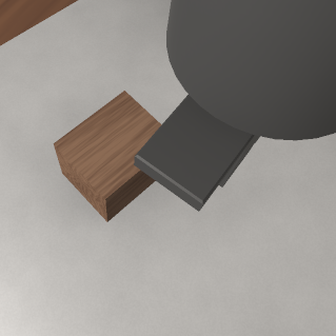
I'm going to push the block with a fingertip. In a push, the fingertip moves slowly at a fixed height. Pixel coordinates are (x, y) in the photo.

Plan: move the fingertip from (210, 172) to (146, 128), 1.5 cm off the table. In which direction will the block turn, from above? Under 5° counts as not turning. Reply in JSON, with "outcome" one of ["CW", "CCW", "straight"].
{"outcome": "CCW"}
